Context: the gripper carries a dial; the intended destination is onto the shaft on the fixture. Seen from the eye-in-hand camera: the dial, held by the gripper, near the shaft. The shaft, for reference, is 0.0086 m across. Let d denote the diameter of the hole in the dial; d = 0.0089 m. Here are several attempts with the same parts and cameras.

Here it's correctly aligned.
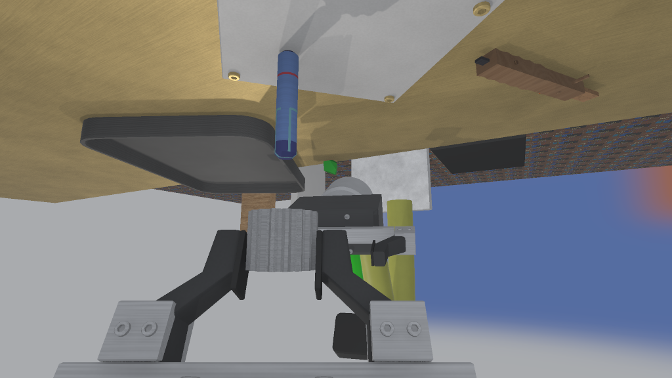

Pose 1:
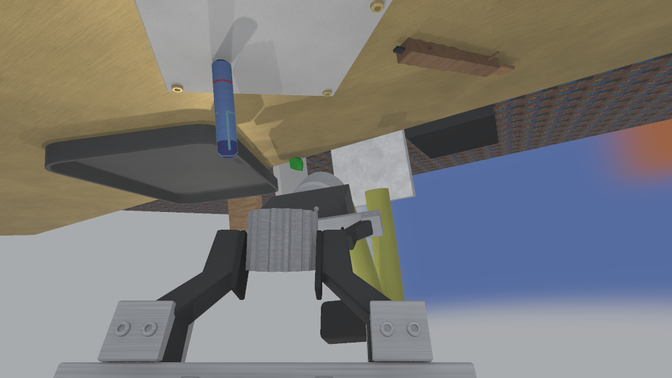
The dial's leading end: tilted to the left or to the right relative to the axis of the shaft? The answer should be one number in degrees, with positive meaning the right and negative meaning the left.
7.2
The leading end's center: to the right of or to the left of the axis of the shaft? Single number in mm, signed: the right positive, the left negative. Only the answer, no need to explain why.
20.2
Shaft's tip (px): x=228, y=156
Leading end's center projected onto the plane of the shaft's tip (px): x=276, y=139

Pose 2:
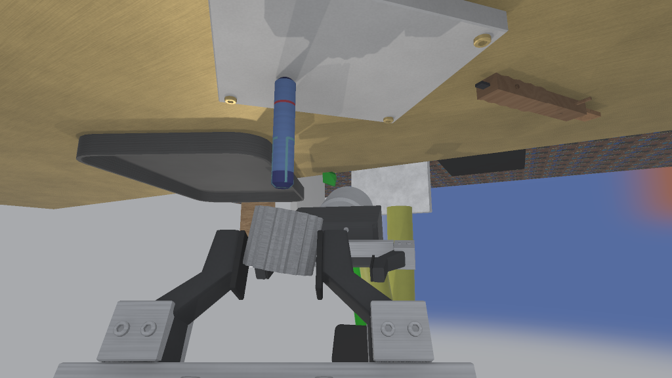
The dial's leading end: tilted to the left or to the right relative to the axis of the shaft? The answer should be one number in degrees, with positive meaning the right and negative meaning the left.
10.1
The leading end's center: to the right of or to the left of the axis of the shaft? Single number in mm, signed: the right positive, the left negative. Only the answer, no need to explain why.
3.1
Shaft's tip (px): x=282, y=187
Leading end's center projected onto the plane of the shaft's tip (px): x=290, y=187

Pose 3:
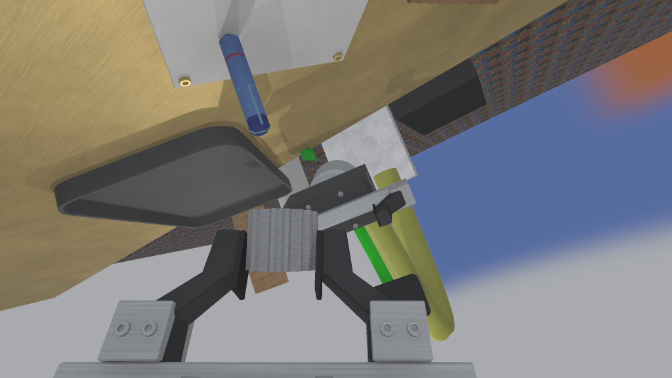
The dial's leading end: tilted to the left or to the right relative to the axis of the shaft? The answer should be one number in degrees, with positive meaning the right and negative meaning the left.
20.4
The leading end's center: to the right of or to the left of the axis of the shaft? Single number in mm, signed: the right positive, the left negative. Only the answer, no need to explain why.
-1.8
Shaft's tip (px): x=261, y=132
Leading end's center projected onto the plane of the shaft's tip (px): x=256, y=134

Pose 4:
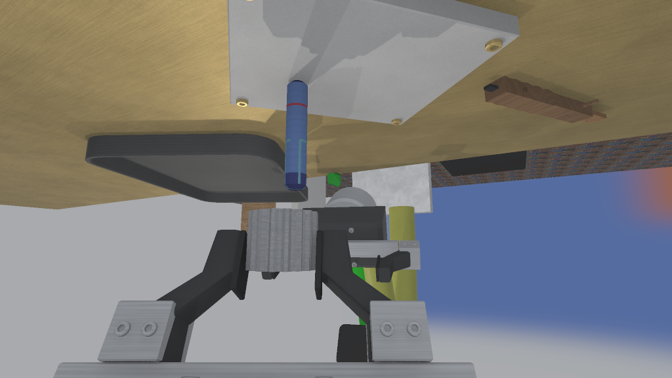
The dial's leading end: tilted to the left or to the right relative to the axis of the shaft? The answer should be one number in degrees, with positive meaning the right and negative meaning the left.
0.0
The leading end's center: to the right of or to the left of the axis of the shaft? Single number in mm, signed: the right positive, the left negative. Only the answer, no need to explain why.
-4.1
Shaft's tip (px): x=295, y=189
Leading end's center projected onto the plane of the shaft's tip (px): x=284, y=188

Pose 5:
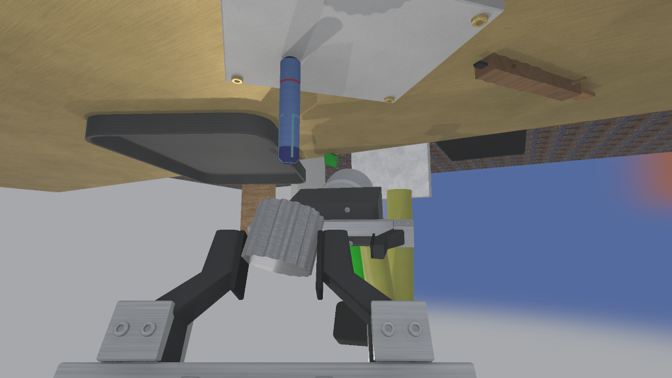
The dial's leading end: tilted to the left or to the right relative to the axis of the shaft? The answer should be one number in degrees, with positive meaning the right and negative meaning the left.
14.2
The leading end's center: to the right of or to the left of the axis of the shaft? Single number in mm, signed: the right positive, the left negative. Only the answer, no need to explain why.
1.7
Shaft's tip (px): x=288, y=162
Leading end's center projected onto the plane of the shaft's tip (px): x=292, y=161

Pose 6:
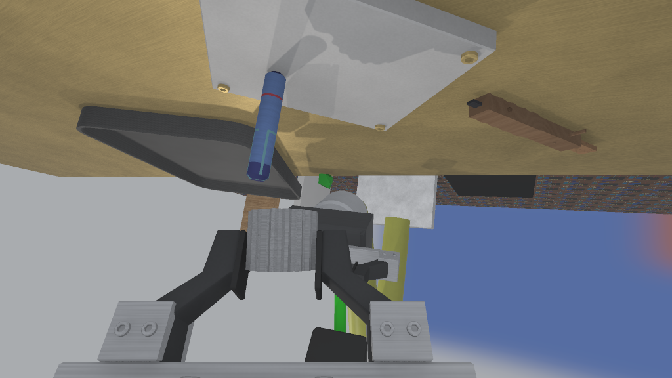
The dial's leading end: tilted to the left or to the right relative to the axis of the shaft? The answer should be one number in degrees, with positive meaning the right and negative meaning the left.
-7.5
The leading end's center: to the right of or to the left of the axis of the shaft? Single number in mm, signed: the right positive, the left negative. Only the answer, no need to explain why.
12.1
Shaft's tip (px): x=257, y=179
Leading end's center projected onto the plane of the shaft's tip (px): x=288, y=184
